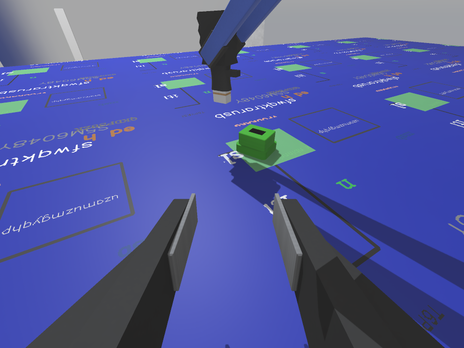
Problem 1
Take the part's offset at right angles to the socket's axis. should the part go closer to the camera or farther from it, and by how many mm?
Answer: closer to the camera, 7.5 mm

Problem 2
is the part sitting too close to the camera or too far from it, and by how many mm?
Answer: too far from the camera, 7.5 mm

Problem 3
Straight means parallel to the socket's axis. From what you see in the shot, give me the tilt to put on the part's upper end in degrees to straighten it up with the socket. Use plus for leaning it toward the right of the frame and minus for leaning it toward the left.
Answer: 2°

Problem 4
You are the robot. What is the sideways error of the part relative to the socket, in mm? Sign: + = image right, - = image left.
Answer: -27.9 mm
